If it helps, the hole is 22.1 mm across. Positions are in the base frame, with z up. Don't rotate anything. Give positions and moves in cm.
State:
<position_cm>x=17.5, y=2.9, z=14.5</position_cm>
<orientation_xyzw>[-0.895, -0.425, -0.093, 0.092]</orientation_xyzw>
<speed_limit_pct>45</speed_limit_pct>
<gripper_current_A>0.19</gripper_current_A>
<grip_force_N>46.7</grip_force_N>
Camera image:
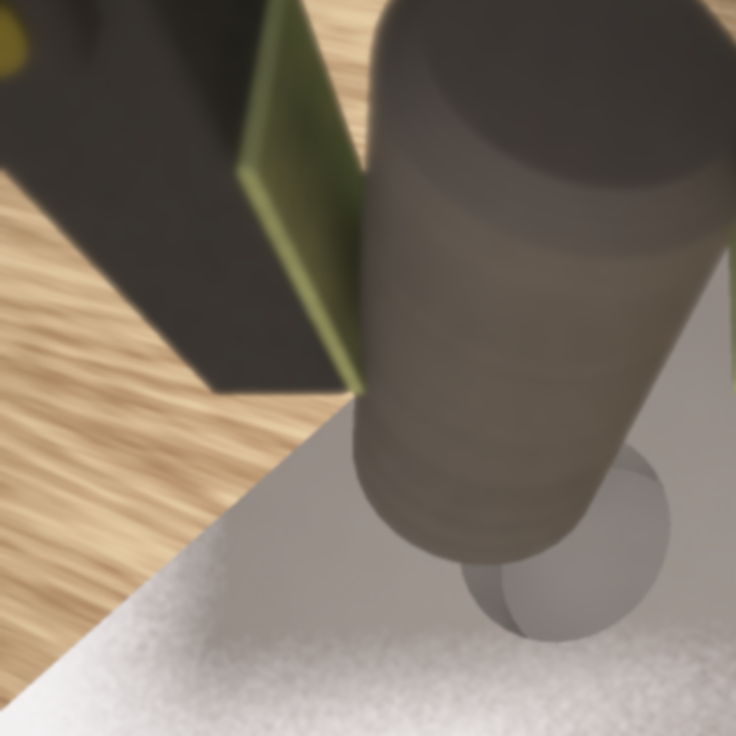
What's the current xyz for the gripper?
x=17.5, y=2.9, z=14.5
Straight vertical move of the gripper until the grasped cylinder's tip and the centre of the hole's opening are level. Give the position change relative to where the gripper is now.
x=0.0, y=0.0, z=-2.4
